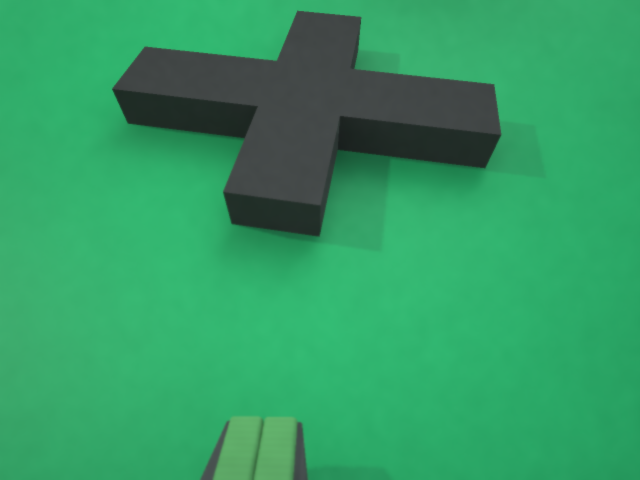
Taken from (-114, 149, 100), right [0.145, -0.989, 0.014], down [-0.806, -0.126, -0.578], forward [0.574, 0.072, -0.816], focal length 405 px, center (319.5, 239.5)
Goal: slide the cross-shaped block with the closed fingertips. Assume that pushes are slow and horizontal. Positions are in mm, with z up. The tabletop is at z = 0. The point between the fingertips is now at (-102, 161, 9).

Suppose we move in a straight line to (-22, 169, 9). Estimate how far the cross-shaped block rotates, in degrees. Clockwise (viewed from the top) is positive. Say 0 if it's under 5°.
0
